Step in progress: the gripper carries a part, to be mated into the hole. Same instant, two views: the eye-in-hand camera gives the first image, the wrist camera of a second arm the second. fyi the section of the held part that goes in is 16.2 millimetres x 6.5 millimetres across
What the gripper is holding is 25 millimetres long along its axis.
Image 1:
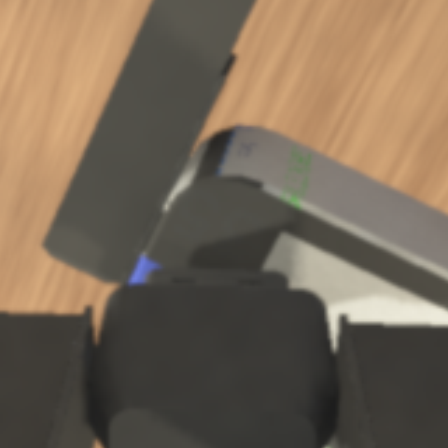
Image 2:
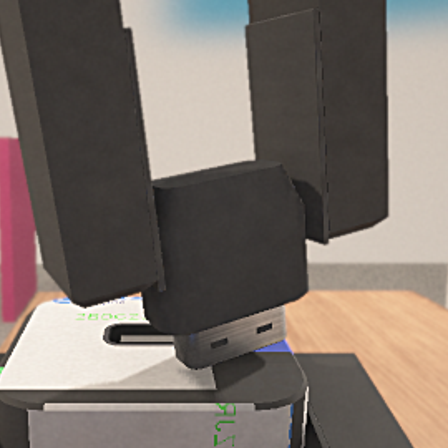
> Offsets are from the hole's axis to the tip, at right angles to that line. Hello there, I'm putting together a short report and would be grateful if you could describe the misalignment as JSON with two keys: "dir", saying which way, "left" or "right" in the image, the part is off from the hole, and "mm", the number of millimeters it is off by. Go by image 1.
{"dir": "left", "mm": 7.7}
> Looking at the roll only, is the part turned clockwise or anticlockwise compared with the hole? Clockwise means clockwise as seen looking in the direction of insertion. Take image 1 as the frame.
anticlockwise
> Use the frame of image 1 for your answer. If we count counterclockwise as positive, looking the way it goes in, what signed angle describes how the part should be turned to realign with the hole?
-22.8°
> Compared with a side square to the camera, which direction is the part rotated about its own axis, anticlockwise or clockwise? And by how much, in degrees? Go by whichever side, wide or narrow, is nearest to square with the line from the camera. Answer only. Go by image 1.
0.0°
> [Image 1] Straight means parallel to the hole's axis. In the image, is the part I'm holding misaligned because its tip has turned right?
No
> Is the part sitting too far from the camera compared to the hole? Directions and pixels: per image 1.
No
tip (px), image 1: (216,293)
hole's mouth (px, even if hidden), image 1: (269,370)
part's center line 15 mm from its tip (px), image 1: (214,375)
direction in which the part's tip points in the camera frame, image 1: [0.01, -0.35, 0.94]
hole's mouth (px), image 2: (162,334)
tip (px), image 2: (231,346)
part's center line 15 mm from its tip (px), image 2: (221,246)
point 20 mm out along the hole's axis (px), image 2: (163,207)
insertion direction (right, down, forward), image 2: [0.00, 0.97, 0.24]
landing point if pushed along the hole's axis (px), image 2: (231,354)
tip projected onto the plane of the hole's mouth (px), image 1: (218,287)
